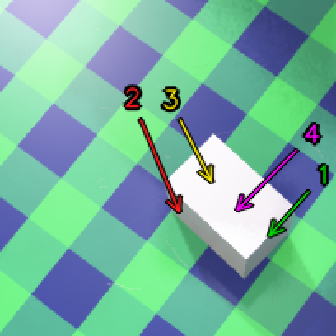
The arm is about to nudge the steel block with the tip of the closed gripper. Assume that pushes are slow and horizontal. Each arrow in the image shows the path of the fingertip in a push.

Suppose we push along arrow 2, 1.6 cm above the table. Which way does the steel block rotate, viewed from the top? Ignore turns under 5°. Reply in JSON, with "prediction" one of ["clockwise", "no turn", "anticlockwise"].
{"prediction": "anticlockwise"}
